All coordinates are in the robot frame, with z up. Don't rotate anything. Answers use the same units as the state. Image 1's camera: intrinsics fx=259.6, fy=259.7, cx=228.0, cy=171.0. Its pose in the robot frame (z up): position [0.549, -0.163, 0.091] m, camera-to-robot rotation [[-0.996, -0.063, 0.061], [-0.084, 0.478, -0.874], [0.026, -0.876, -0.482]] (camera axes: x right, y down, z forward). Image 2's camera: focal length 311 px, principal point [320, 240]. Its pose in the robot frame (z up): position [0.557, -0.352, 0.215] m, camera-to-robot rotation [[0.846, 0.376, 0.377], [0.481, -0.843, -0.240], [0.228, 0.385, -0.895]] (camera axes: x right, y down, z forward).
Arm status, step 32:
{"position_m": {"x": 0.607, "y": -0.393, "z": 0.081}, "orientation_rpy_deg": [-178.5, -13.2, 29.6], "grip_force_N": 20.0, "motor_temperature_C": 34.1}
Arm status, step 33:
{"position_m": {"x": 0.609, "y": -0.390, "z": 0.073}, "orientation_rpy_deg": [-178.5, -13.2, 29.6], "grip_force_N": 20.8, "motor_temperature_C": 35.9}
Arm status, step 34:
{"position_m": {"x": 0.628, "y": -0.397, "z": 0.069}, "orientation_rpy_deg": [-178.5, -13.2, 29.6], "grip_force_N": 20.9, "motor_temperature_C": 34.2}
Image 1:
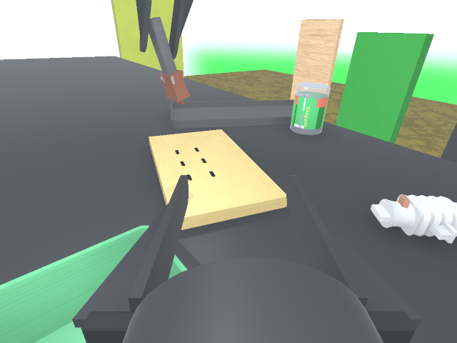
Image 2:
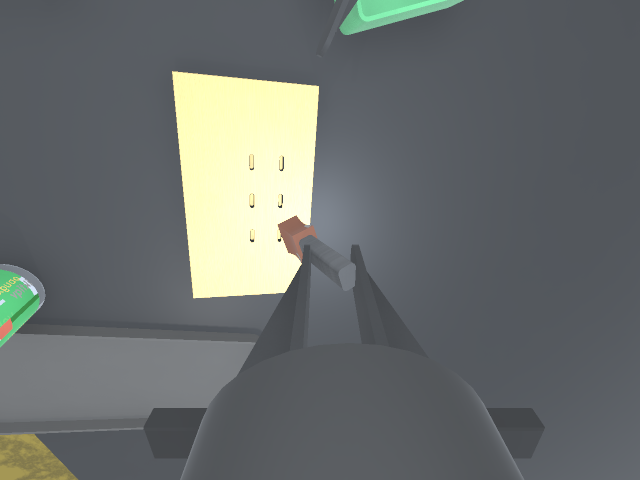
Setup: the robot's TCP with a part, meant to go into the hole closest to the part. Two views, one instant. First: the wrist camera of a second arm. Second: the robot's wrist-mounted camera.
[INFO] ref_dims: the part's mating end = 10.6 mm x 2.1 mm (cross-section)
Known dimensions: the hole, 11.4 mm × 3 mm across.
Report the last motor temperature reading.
34.2 C
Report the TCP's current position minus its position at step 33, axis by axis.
{"x": 0.019, "y": -0.007, "z": -0.004}
